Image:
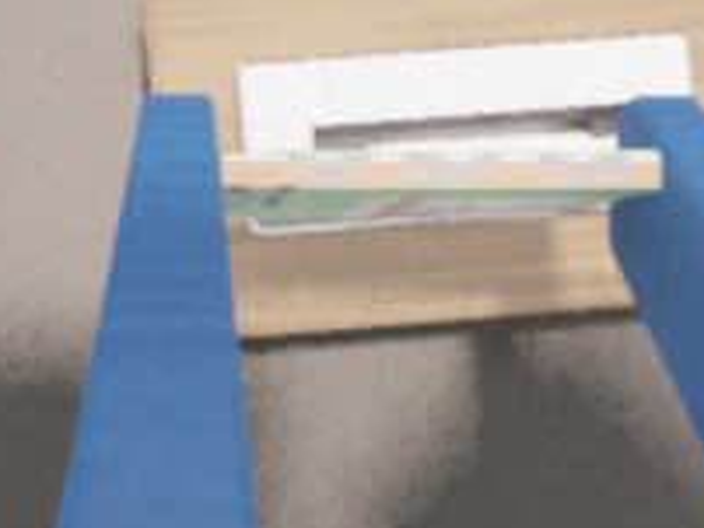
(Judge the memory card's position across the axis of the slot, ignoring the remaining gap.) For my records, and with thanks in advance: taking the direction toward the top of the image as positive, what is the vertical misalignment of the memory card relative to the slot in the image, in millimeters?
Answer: -6.2 mm
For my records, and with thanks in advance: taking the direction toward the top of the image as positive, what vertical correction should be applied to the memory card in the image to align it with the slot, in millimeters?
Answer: +6.2 mm
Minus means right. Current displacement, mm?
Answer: 8.8 mm
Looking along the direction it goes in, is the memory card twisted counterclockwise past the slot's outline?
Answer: No.
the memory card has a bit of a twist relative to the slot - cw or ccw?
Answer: cw
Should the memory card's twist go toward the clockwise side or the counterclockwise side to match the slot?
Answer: counterclockwise
